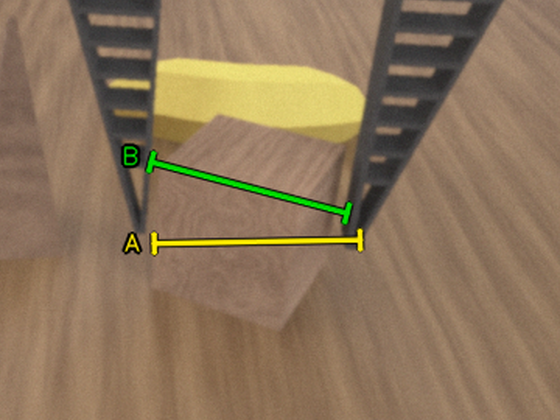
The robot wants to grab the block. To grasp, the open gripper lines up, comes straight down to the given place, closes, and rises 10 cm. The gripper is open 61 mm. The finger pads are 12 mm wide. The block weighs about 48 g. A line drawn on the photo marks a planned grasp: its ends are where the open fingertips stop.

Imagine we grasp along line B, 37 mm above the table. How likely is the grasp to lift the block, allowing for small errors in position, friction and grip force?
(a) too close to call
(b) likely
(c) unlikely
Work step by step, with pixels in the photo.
Open fingertips: [151, 162] and [347, 213]
Way in: clear.
The fingers overlap it by 7 mm from their tips.
Width at the pads: 42 mm
Once gripped, the pads press on it head-on.
Weight: about 48 g
Center of mass: [247, 217], 8 mm horizontally from the middle of where it's gripped
The pads can hold that.
Answer: b
